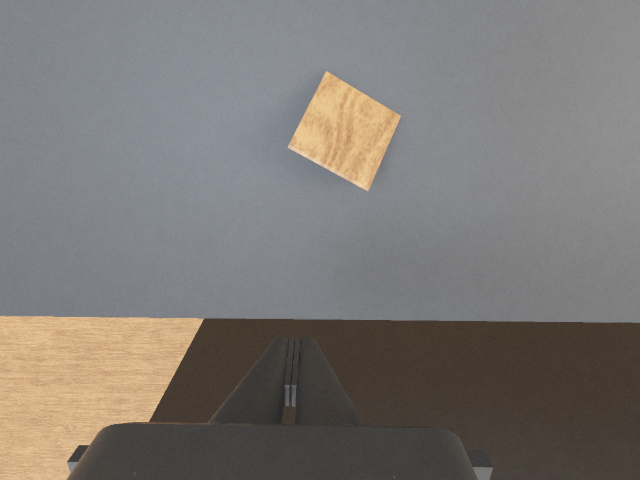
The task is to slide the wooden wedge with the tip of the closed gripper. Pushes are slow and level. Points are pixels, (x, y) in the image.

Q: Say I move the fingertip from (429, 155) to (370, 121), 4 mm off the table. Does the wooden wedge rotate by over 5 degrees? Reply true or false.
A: true
